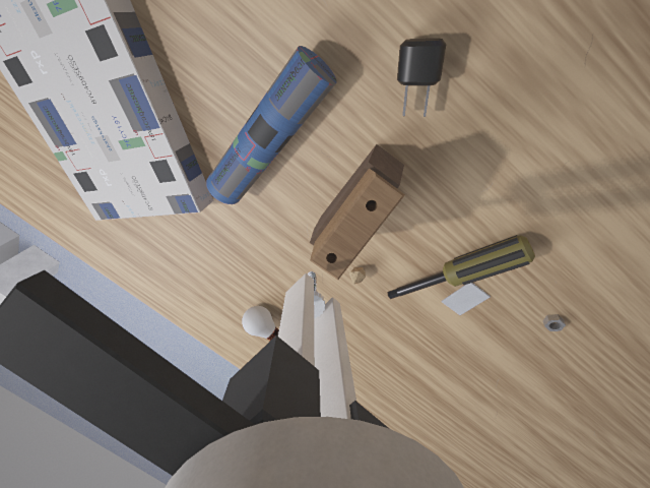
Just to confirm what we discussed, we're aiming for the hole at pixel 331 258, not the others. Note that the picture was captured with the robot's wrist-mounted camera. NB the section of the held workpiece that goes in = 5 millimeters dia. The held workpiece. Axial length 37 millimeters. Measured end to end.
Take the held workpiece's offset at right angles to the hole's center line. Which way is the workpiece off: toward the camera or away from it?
Away from the camera, 9.3 mm.
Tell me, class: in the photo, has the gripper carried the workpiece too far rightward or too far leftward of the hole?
It has carried it too far leftward.
